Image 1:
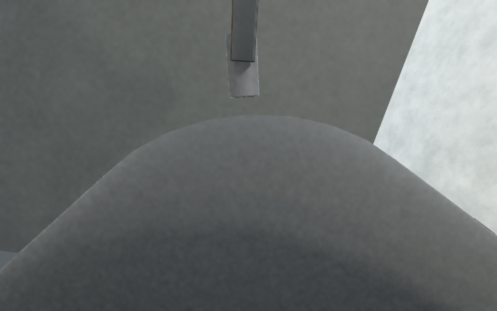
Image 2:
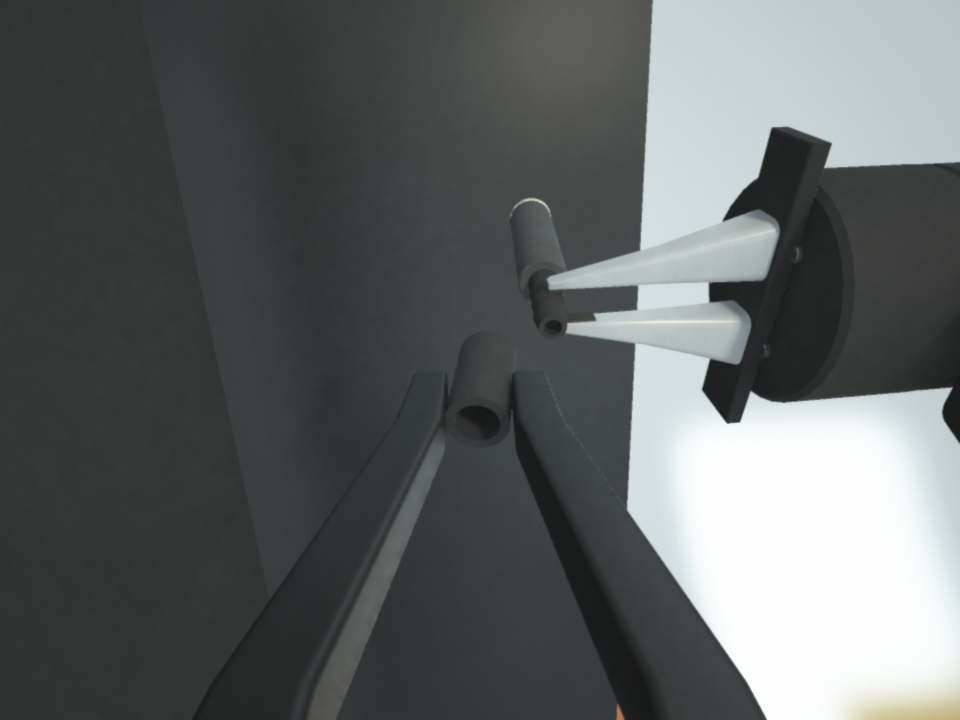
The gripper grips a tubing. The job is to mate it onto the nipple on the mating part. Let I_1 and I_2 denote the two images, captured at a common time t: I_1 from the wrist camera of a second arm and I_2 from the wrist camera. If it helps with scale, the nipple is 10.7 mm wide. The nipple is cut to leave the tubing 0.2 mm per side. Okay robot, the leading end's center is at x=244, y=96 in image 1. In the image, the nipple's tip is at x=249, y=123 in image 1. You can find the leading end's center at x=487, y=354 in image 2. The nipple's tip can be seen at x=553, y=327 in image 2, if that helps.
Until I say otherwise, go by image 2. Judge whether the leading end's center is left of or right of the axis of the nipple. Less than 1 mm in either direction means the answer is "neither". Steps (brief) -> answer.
Leading end at x=487, y=354, nipple at x=553, y=327
Gap along the axis ≈ 11.0 mm
Pushed straight on, it lands at x=487, y=333
Its miss has a component of 65.8 px left
Scale that way ≈ 3.39 px/mm
Offset = 65.8 / 3.39 = 19.4 mm
Answer: left

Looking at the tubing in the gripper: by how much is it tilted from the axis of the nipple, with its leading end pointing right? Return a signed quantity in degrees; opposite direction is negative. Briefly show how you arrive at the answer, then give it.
Leading end at x=487, y=354
20 mm back along its center line: x=481, y=398
If it were straight, that would be at x=488, y=398
The difference has a component of 7.8 px left
At about 3.97 px/mm, that's 7.8 / 3.97 = 2.0 mm
Its back end leans asin(2.0 / 20) = 6° that way, so its leading end points right
Answer: 6

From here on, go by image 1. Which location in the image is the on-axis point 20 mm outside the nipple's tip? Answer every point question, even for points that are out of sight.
x=247, y=78

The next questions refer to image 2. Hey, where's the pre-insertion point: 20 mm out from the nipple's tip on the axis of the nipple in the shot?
x=561, y=366

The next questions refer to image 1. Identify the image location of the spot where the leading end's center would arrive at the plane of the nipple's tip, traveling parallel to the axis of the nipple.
x=245, y=118
